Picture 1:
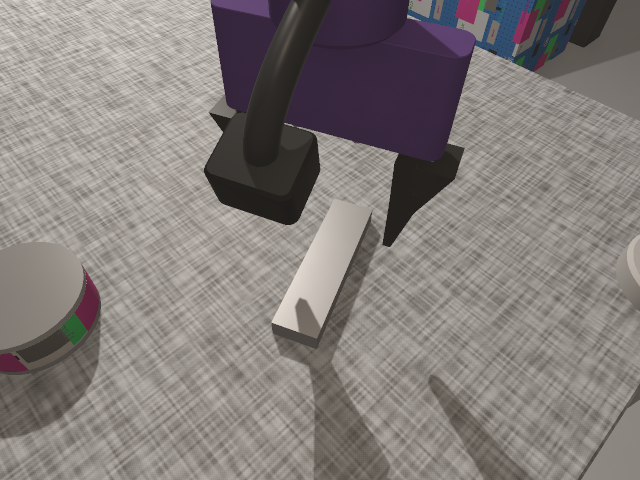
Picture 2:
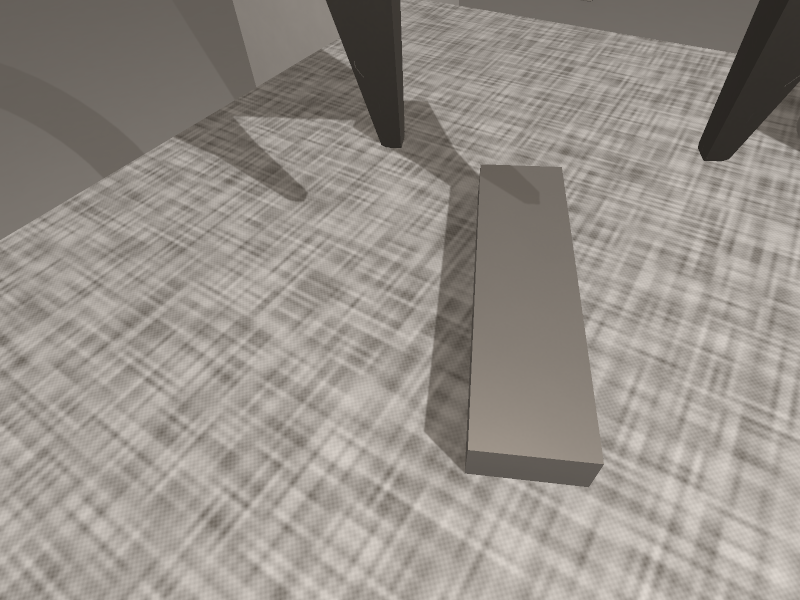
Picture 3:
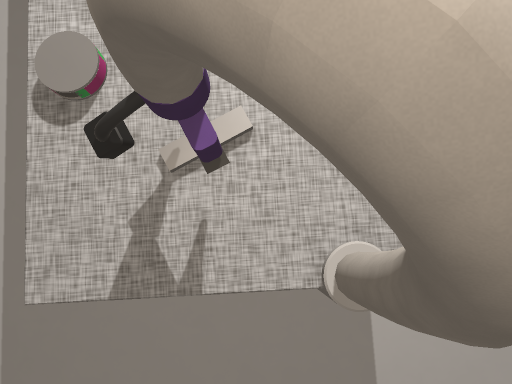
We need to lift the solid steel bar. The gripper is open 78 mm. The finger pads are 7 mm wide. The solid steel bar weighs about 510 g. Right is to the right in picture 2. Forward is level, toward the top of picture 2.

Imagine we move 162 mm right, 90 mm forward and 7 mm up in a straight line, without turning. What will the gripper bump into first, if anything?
Nothing
